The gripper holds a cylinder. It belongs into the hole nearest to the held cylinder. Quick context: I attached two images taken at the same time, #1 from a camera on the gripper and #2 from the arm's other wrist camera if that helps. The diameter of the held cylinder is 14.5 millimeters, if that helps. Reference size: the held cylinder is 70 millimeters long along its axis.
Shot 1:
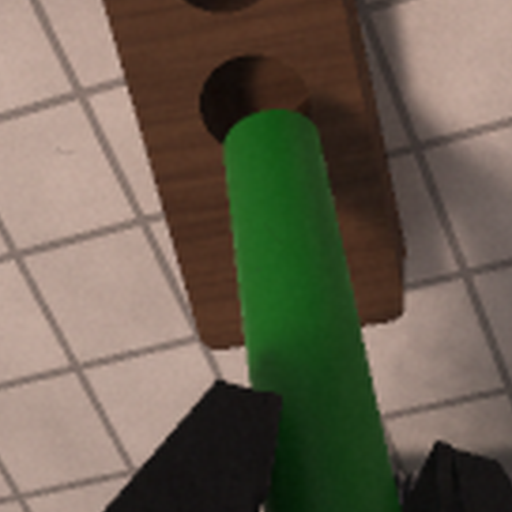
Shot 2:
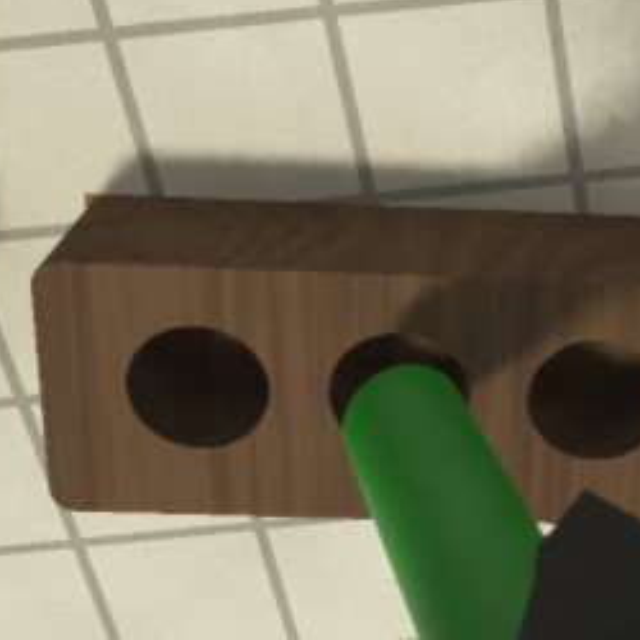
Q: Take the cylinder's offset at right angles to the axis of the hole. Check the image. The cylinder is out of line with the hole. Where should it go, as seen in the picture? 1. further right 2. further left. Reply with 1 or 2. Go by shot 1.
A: 2

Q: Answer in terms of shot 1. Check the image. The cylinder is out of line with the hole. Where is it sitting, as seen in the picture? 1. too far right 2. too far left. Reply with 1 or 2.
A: 1

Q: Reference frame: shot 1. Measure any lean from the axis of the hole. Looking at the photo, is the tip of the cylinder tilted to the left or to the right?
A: To the left.

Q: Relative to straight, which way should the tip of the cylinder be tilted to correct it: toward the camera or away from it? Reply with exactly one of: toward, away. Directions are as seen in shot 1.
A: away

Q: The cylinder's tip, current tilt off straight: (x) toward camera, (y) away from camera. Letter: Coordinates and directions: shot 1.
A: x

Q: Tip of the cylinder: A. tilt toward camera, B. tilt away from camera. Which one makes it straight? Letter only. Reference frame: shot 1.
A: B
